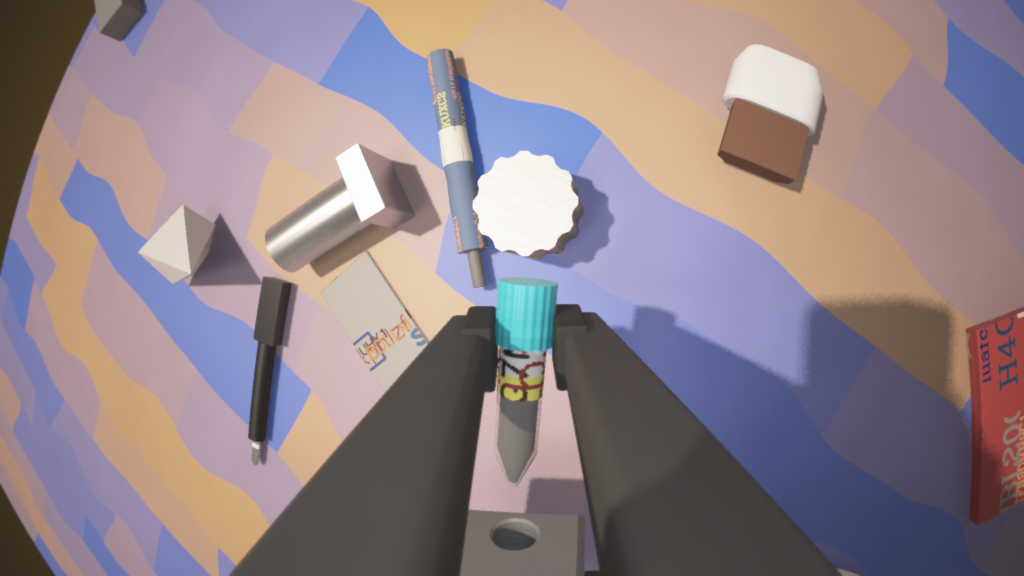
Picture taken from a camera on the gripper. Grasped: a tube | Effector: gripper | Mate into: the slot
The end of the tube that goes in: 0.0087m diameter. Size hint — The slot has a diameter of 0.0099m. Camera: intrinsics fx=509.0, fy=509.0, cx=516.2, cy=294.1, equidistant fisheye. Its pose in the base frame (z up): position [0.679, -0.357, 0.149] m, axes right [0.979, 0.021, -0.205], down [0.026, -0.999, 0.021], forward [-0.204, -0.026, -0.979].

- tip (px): [512, 484]
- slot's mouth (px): [514, 533]
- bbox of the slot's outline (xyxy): [492, 519, 537, 548]
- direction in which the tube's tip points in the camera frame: [-0.07, 0.98, 0.17]
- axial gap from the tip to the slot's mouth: 14 mm
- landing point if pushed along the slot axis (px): [514, 535]
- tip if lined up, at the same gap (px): [512, 482]
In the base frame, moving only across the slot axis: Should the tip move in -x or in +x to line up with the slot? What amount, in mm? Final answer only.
0 mm
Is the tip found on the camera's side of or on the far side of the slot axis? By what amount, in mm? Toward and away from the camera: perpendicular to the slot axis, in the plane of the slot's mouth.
0 mm
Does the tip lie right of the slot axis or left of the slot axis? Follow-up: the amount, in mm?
0 mm
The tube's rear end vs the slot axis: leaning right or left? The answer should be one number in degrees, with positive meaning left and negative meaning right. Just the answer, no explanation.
-6
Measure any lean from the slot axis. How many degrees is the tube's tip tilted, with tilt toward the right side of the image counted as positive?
-6°
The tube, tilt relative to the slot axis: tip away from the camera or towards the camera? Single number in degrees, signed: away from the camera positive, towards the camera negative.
-5
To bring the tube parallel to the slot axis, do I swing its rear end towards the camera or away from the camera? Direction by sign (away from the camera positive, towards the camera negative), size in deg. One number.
-5
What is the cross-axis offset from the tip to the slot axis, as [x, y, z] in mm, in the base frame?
[-0.1, 0.1, -0.4]
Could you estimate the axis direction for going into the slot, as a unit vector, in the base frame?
[0.00, -0.97, -0.23]
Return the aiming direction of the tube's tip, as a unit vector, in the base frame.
[-0.08, -0.99, -0.13]
